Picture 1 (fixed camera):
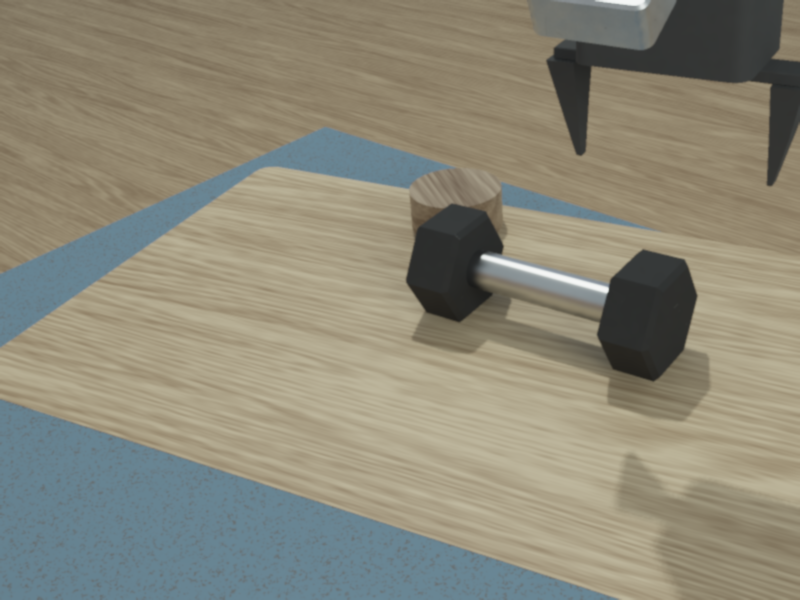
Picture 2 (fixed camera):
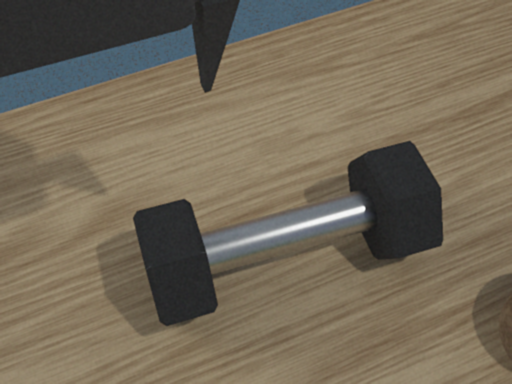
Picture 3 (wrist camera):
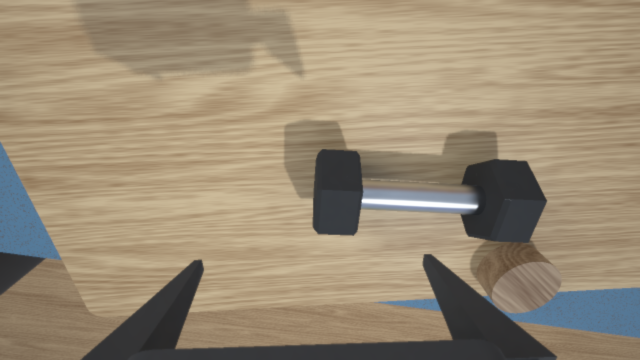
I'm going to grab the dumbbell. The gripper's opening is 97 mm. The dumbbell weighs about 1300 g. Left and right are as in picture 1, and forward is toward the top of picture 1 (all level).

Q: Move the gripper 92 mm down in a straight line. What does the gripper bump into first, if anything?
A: Nothing
